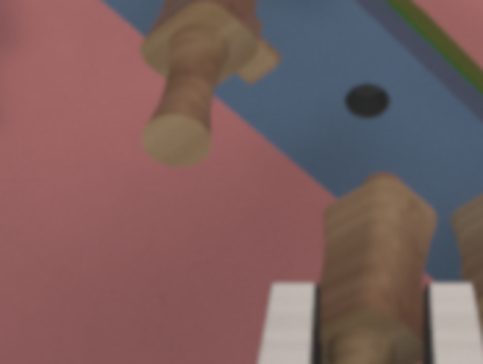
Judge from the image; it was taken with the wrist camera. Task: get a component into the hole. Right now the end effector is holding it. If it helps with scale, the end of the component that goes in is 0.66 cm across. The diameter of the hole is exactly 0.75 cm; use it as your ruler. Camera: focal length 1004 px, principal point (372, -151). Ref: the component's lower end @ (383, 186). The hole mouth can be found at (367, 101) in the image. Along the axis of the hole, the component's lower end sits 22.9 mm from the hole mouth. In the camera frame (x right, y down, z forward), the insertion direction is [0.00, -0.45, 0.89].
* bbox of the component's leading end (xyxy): [362, 171, 405, 201]
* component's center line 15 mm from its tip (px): (372, 270)
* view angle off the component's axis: 49°
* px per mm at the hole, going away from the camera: 4.5
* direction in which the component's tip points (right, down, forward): [0.11, -0.50, 0.86]
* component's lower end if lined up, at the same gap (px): (366, 202)
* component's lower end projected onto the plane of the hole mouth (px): (382, 87)

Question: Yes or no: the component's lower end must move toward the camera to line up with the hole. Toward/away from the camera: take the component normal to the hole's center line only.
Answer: no

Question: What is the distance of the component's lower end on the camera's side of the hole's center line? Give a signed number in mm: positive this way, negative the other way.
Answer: 3.2

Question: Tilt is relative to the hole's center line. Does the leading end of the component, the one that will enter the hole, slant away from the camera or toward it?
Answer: toward

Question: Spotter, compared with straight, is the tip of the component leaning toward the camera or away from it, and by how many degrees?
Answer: Toward the camera, 3°

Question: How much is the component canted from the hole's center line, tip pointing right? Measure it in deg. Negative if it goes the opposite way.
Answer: 6

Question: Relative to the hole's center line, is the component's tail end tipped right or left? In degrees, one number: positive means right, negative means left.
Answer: -6
